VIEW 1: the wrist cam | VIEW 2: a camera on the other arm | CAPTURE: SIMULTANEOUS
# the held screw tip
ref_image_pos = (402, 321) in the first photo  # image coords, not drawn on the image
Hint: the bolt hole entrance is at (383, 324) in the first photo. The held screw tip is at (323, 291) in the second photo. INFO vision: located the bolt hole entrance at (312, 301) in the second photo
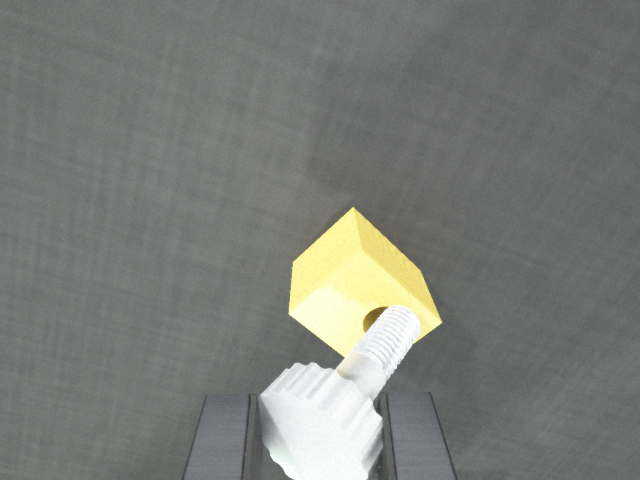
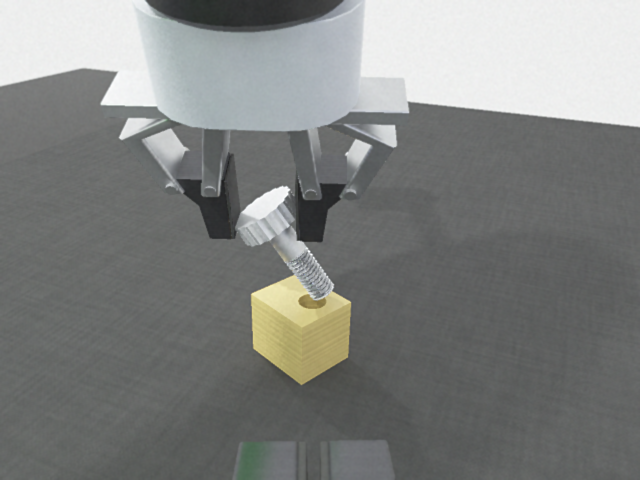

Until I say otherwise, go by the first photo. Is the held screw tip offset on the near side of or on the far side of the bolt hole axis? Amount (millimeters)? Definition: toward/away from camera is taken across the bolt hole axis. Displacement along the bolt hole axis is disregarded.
Near side, 1.8 mm

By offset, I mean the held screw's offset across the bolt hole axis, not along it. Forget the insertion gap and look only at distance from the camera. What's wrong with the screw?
Too close to the camera.

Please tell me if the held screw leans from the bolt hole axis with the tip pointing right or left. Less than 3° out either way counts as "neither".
Right

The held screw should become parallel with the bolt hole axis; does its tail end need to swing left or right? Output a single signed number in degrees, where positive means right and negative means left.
32.4
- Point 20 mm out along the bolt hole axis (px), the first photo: (394, 371)
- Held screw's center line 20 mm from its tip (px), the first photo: (371, 362)
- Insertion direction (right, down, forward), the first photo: [-0.01, -0.45, 0.89]
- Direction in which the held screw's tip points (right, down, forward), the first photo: [0.54, -0.39, 0.74]
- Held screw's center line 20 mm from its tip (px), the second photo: (299, 259)
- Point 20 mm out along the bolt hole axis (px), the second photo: (313, 262)
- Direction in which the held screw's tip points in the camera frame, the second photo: [0.54, 0.75, 0.38]
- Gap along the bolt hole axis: 3.1 mm
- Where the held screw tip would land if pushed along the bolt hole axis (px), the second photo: (323, 297)
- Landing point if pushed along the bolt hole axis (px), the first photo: (400, 315)
